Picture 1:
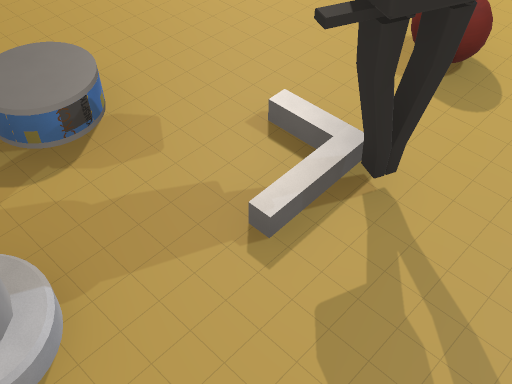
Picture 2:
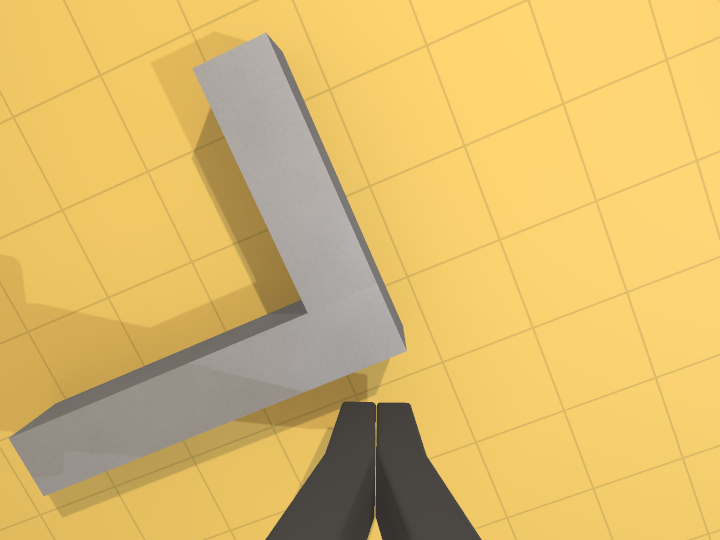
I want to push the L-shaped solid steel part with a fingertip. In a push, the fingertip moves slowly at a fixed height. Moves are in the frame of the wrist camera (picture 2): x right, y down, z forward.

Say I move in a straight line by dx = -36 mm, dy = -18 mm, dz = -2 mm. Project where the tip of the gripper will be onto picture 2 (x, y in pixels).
(235, 364)

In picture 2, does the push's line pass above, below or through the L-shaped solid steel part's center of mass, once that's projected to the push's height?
Below it

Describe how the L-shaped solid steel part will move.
It slides, and turns clockwise by about 20° (seen from above).
